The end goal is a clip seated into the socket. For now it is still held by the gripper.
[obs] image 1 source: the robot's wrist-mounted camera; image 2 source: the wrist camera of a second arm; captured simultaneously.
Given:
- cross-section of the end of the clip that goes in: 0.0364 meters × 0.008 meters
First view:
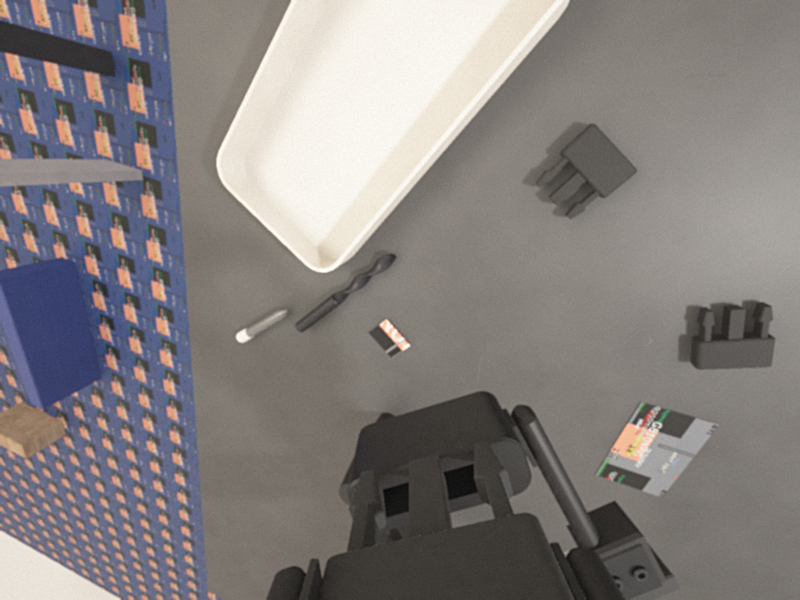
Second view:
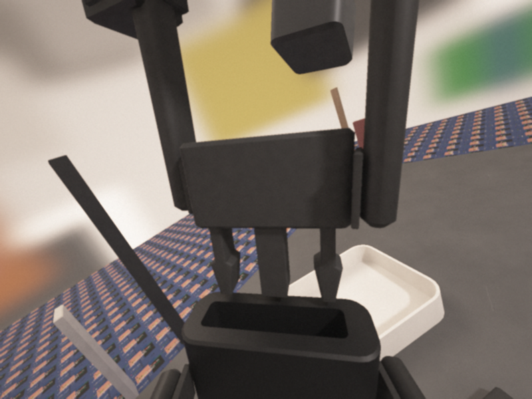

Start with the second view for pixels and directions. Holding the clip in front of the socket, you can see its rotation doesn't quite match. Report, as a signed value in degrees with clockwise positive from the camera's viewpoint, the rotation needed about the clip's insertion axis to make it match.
-2 degrees
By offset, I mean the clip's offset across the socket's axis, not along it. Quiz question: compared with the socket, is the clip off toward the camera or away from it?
Away from it
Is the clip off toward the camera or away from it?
away
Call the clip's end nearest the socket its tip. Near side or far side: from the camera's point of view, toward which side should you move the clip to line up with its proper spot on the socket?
Near side
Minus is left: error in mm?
2.1 mm
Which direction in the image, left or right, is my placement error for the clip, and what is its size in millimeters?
Right, 2.1 mm
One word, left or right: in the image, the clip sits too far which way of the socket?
right
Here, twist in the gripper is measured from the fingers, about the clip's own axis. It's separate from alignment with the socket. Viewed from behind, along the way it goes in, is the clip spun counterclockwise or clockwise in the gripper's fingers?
counterclockwise
